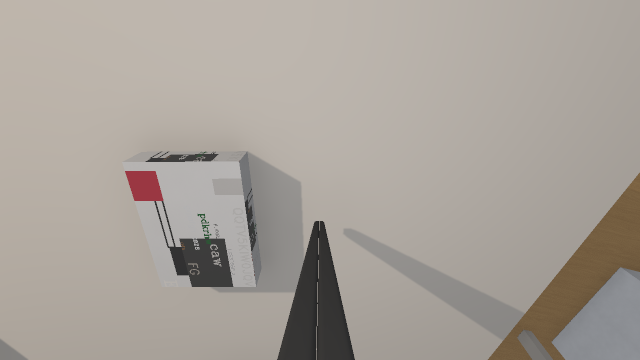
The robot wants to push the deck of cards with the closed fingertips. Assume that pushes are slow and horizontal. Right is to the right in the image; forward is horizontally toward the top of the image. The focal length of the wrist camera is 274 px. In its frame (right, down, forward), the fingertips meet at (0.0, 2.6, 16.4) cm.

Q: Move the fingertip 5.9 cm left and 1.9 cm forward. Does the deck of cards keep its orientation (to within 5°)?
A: No.
